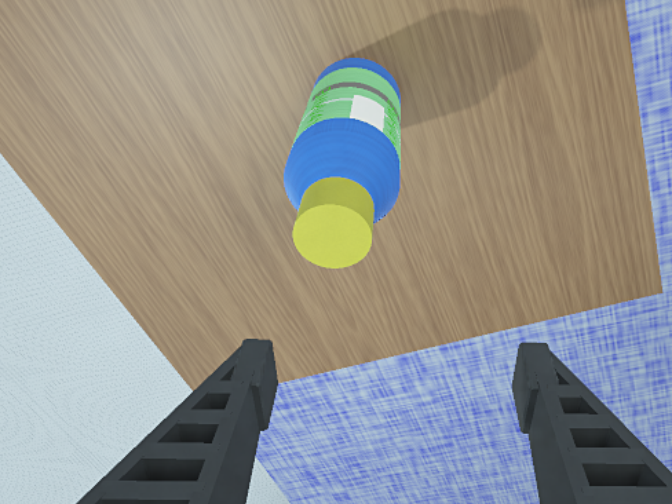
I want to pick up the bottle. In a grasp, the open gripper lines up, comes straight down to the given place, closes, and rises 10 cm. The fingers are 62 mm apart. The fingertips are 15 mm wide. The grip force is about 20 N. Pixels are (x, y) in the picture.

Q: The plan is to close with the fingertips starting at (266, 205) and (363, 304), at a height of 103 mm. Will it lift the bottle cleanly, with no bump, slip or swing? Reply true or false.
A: false
